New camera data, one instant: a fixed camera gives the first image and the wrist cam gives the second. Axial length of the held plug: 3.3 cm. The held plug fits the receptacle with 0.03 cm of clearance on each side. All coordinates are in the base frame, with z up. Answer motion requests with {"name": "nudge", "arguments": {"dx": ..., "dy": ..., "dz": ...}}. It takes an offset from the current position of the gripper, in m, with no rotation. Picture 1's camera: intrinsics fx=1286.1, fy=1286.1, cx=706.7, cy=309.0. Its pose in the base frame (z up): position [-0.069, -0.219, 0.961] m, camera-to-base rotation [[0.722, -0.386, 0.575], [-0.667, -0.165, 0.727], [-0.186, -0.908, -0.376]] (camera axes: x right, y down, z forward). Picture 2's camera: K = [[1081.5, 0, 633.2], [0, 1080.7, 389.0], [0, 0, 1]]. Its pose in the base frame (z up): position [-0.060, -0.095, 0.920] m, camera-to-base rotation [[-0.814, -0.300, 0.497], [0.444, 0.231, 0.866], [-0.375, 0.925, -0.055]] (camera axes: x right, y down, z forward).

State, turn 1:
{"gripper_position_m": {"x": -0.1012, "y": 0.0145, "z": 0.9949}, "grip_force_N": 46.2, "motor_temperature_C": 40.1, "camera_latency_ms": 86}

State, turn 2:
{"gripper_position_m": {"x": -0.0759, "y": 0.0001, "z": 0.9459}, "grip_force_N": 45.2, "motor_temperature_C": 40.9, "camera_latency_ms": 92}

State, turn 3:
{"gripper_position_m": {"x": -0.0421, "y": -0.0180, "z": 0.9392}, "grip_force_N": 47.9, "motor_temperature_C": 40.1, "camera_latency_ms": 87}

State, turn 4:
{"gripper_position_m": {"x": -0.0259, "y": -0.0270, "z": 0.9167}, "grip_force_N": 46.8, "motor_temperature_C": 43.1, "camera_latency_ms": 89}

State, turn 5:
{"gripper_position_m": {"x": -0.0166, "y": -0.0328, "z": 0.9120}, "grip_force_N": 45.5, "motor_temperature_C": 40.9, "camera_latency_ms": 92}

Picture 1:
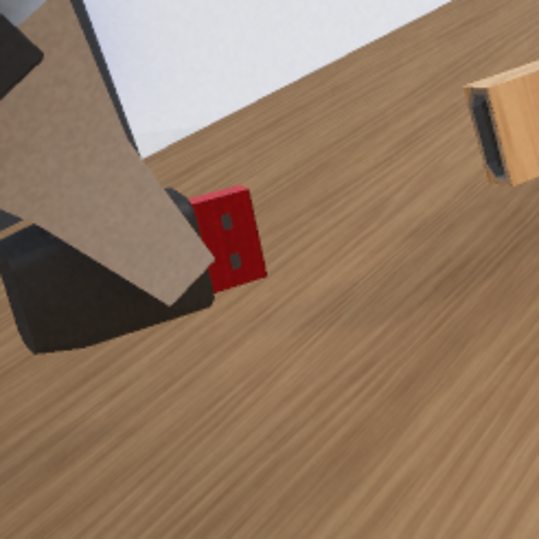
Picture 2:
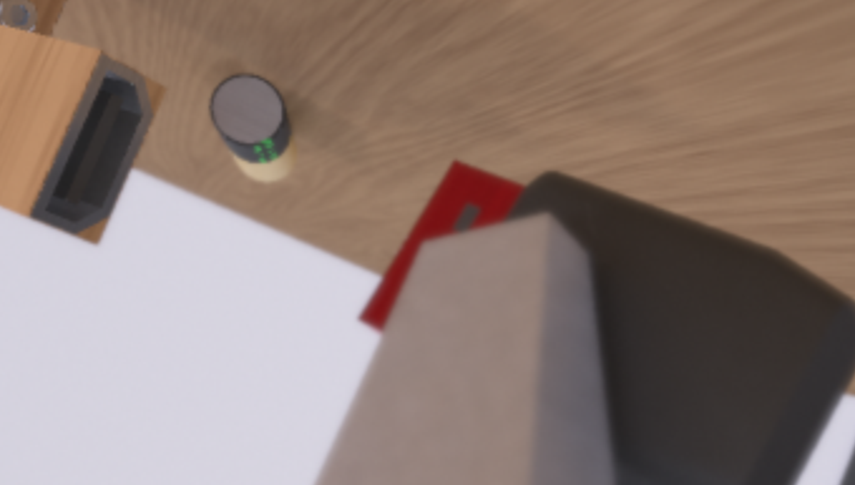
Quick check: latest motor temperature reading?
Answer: 40.9 C

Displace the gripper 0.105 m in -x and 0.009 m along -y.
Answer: {"name": "nudge", "arguments": {"dx": -0.1050, "dy": -0.0090, "dz": 0.0000}}

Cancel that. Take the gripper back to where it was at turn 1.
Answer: {"name": "nudge", "arguments": {"dx": -0.0846, "dy": 0.0473, "dz": 0.0829}}

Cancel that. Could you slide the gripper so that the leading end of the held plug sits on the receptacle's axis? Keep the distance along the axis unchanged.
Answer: {"name": "nudge", "arguments": {"dx": 0.0000, "dy": 0.0006, "dz": 0.0004}}
